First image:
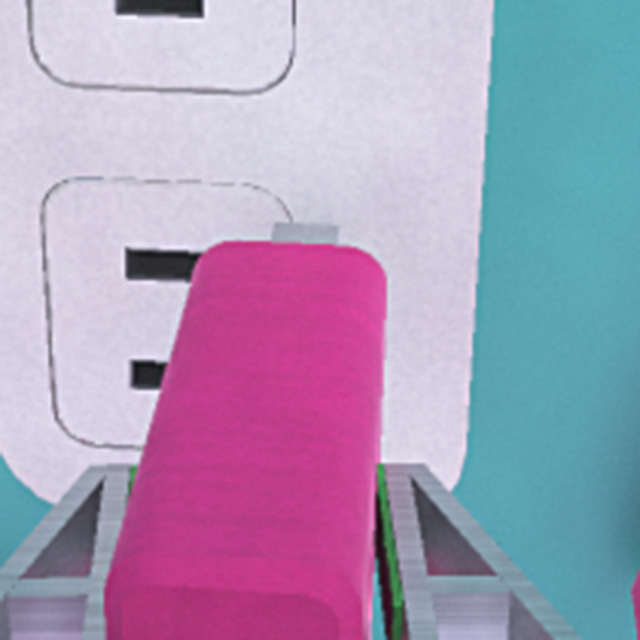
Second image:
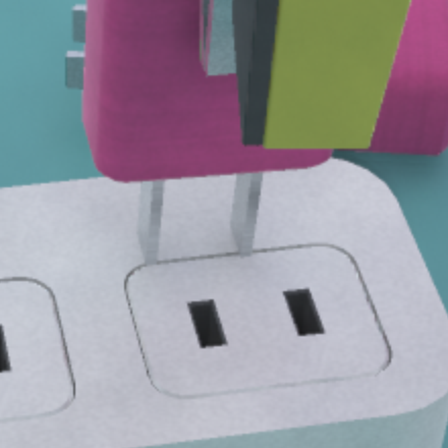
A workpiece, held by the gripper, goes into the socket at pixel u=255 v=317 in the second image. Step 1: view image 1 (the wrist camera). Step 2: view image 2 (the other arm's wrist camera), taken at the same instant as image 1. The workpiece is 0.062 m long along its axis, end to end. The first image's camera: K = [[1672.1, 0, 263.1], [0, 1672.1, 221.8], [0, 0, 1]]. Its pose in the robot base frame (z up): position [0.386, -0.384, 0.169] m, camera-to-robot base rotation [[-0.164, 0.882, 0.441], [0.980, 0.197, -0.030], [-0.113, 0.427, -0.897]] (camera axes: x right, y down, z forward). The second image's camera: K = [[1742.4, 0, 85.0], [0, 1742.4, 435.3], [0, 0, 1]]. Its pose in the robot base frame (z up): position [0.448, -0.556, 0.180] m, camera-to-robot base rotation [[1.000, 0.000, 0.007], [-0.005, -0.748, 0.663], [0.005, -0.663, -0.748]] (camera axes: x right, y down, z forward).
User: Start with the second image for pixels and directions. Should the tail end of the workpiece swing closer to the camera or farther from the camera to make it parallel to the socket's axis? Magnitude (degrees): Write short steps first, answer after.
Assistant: If it were straight, the workpiece would be seen about 48° from end-on
It's seen about 49° from end-on
Its tail end leans 49 - 48 = 1° farther from the camera, so its leading end points closer to the camera
Answer: Closer, 1 deg
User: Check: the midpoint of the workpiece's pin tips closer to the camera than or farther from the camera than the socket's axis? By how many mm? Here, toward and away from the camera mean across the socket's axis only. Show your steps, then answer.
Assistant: The second image: leading end at [193, 247], socket at [255, 317]
The first image: leading end at [306, 285], socket at [168, 321]
Let g be the gap along the axis, d the offset away from the second image's camera, and s the offset to the right in the second image
s ≈ -8.8 mm
In the second image it looks 8.5 mm out along the axis: 0.72 g + 0.7 d + 0.02 s = 8.5
In the first image it looks 11.7 mm across the axis (right is positive): 1.0 d + 0.03 s = 11.7
Solving: g = 0.4 mm, d = 12.0 mm
Answer: Farther, 12.0 mm
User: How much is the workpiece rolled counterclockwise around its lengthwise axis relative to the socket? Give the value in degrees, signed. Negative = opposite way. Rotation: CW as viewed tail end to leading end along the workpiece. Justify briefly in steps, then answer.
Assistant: Across its leading end, its midline runs from [141, 251] to [245, 242]
Matched to the socket, that would run from [141, 251] to [245, 242]
So it's rolled about 0°
Answer: 0
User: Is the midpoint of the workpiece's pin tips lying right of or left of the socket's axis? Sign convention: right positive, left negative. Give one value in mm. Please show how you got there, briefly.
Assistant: Leading end at [193, 247], socket at [255, 317]
Gap along the axis ≈ 0.4 mm
Pushed straight in, it lands at [193, 249]
Its miss has a component of 67.9 px left
Scale that way ≈ 7.69 px/mm
Offset = 67.9 / 7.69 = 8.8 mm
Answer: -8.8
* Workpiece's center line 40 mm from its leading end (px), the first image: [265, 541]
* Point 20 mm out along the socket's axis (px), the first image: [131, 428]
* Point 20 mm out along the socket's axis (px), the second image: [268, 198]
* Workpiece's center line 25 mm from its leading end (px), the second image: [210, 92]
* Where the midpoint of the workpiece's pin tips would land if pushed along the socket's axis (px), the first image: [306, 283]
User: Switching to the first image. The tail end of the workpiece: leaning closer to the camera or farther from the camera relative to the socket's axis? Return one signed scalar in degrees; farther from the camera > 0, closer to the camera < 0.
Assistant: 2
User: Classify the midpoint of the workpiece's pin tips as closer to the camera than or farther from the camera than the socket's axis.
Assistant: Closer
